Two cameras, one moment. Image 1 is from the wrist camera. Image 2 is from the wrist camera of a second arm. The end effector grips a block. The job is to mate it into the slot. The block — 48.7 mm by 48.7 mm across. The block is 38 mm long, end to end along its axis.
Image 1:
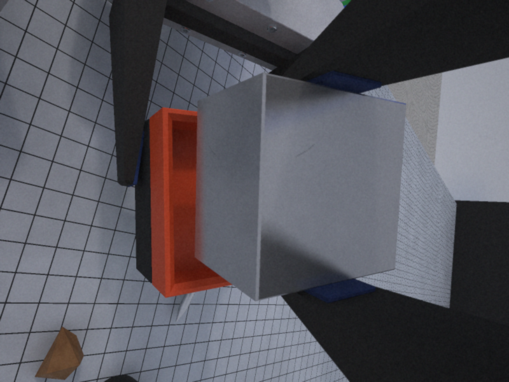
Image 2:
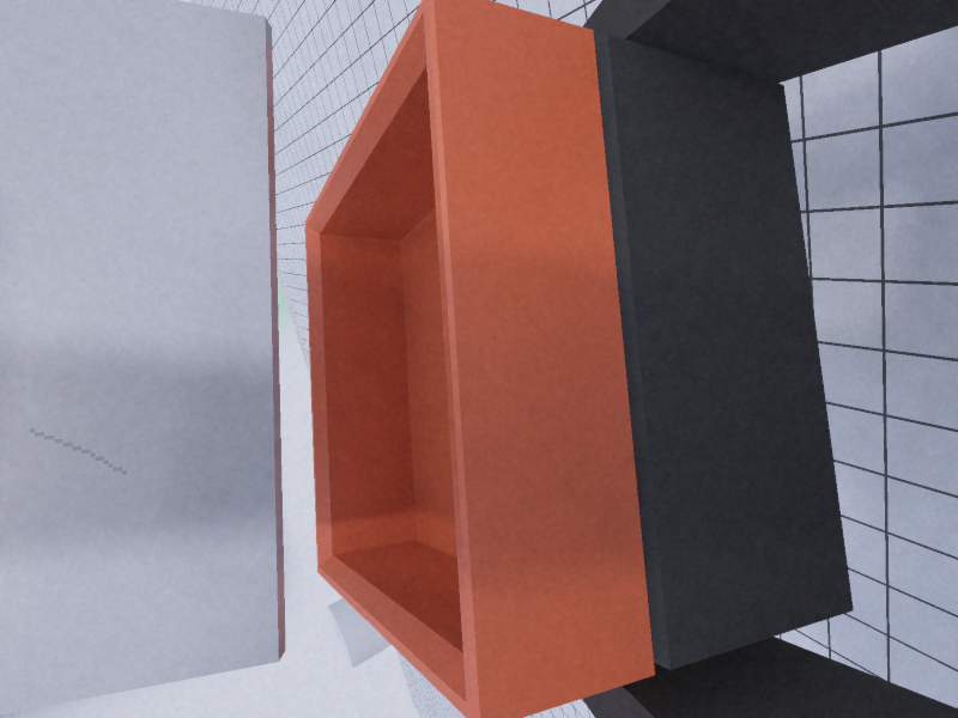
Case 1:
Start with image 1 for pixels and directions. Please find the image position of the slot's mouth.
x=246, y=199

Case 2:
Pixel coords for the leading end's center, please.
x=261, y=180

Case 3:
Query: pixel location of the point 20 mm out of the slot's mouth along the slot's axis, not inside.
x=277, y=201

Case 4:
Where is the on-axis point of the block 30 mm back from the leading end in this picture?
x=320, y=186

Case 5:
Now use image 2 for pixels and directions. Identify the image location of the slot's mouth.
x=355, y=372

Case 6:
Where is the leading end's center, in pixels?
x=267, y=359

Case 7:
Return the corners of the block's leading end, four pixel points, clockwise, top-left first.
x=271, y=27, x=285, y=650, x=265, y=542, x=259, y=225

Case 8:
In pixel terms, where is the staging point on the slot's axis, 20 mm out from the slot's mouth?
x=186, y=376

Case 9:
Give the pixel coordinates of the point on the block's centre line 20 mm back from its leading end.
x=56, y=362

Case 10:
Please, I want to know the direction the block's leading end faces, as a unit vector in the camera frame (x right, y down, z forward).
[0.93, -0.01, 0.37]

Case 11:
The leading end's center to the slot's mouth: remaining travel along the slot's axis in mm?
11.7 mm

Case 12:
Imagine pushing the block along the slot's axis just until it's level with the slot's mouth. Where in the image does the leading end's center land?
x=369, y=358

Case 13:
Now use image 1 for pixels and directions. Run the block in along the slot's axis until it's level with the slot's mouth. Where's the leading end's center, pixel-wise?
x=244, y=181

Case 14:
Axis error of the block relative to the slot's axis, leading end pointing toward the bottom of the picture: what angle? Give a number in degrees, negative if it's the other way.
-5

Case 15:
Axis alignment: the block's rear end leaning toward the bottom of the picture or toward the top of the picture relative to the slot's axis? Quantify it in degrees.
Down, 5°

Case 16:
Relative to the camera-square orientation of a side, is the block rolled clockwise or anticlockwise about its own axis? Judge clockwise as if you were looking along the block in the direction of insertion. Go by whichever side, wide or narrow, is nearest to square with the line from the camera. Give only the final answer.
Anticlockwise

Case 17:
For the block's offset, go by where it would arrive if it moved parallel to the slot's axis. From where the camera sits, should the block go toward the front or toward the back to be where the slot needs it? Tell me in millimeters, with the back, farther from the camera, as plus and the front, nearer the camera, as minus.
+1.0 mm
